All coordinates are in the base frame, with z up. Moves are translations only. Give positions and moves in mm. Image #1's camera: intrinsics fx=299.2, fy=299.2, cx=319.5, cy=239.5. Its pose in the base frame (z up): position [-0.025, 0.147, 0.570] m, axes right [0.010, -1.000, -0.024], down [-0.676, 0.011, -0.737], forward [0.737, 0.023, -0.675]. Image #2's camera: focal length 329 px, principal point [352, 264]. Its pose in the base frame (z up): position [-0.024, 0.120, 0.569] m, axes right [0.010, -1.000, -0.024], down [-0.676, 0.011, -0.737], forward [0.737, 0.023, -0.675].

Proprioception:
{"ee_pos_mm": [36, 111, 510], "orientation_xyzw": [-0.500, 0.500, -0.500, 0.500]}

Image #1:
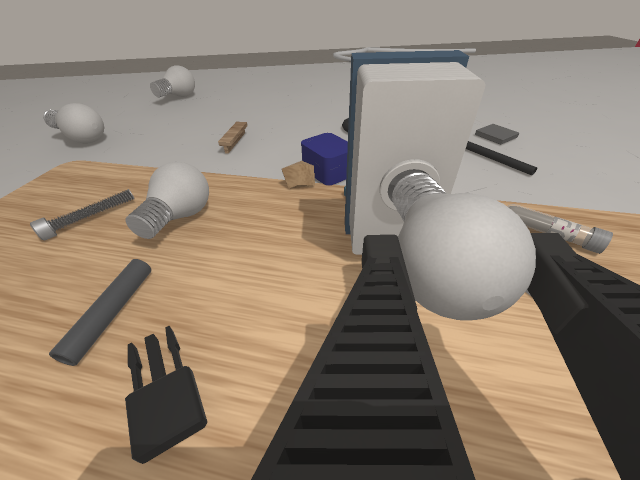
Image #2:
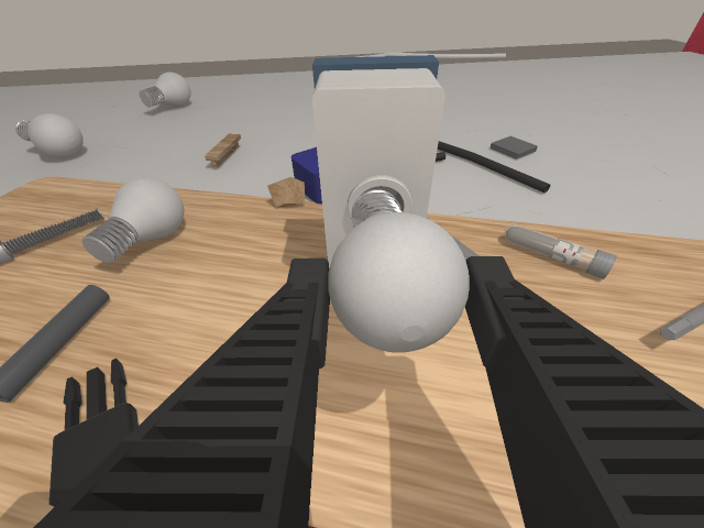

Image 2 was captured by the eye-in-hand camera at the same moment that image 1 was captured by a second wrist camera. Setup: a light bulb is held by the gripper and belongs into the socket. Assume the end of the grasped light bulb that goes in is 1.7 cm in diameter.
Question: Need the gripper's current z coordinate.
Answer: 510
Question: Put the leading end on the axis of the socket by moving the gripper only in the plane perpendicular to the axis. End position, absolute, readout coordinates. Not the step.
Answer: [36, 109, 503]
